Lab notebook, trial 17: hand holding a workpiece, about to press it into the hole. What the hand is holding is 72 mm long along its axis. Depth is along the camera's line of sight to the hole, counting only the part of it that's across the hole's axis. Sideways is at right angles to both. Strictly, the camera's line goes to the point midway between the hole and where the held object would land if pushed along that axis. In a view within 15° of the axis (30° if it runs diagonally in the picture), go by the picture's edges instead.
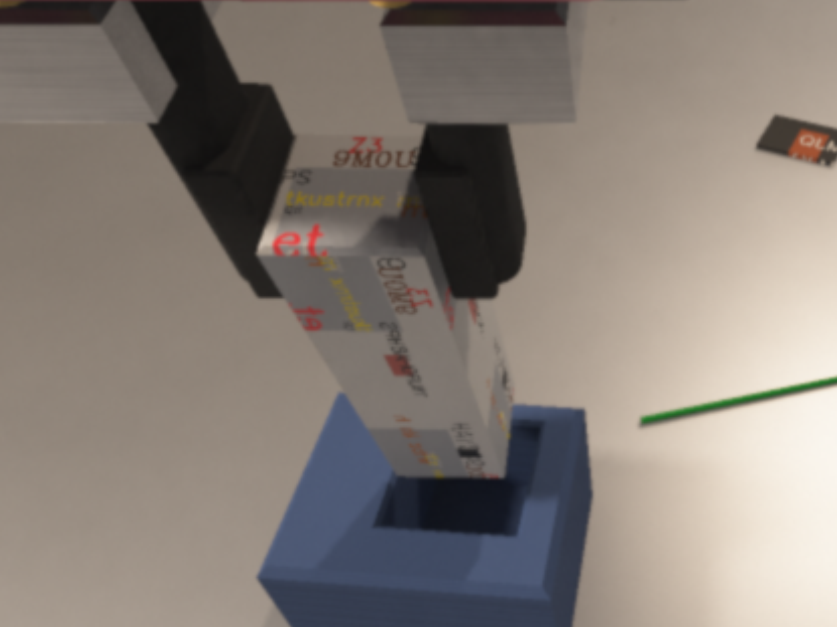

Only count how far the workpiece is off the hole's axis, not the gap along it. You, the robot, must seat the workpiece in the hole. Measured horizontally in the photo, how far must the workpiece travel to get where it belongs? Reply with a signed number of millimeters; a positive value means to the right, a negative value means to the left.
-1.2 mm
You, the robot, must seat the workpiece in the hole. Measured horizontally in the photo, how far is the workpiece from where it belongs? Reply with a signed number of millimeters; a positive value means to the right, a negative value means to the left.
+1.2 mm
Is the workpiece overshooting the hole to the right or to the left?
right
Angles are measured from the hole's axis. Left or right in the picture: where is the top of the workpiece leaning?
Left
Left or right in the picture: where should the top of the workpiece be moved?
Right
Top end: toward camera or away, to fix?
away
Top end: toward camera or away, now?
toward
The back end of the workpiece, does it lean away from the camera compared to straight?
No
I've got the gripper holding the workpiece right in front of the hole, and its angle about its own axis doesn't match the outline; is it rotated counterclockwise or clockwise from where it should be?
It's rotated 4° counterclockwise from where it should be.
